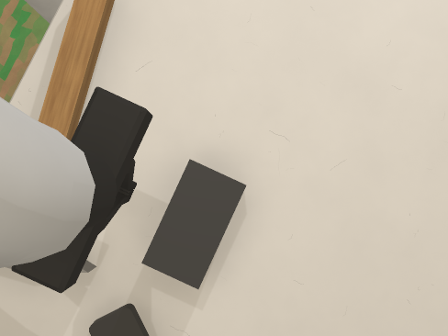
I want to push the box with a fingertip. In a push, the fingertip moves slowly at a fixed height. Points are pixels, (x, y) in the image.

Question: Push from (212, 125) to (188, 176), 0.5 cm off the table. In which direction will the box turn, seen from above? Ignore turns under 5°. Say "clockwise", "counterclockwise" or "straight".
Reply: counterclockwise
